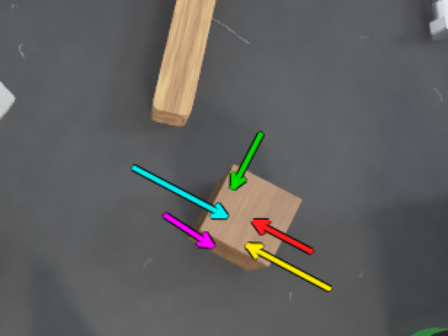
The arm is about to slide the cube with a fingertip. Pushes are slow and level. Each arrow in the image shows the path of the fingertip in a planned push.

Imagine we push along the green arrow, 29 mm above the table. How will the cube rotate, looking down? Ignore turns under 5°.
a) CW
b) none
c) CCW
c

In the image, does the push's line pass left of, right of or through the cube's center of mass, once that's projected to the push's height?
Left of it

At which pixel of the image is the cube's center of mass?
[241, 220]
